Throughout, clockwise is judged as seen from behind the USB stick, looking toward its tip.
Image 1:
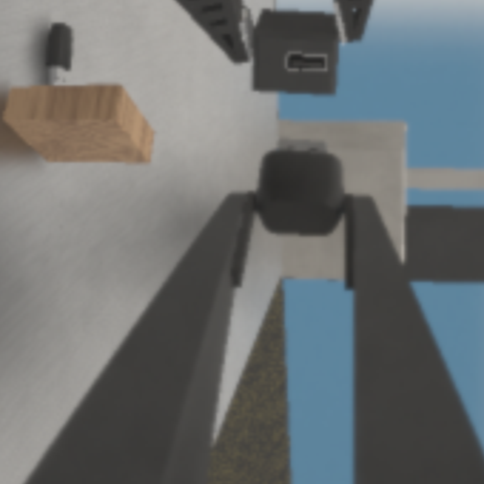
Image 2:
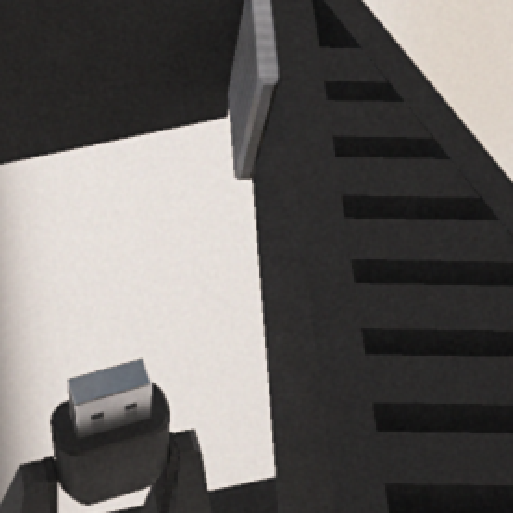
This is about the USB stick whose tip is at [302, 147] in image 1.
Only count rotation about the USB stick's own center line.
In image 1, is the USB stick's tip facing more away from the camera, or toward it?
Away

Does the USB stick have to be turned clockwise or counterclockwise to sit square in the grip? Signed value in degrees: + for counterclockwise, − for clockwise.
+4
